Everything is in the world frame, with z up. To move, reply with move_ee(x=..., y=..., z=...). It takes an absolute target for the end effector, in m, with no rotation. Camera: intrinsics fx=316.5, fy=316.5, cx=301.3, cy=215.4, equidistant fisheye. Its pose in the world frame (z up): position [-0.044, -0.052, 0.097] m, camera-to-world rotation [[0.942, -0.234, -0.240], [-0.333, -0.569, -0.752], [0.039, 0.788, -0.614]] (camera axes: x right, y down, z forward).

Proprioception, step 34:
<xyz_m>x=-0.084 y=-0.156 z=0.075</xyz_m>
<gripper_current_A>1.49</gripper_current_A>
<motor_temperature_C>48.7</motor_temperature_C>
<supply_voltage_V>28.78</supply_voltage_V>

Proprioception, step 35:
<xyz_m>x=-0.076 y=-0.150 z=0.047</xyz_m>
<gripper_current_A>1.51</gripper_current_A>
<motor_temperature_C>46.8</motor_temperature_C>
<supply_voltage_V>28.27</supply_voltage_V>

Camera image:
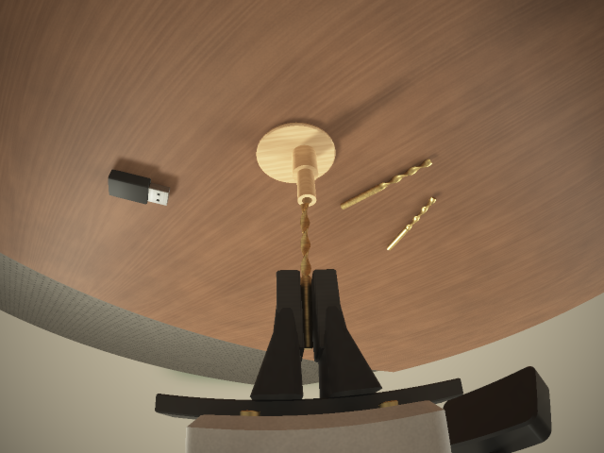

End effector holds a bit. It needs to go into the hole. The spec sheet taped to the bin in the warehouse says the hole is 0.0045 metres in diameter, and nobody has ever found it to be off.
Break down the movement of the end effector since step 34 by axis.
x=0.008 y=0.006 z=-0.028
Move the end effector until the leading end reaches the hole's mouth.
move_ee(x=-0.075, y=-0.152, z=0.044)
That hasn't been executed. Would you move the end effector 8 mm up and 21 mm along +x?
move_ee(x=-0.055, y=-0.150, z=0.055)
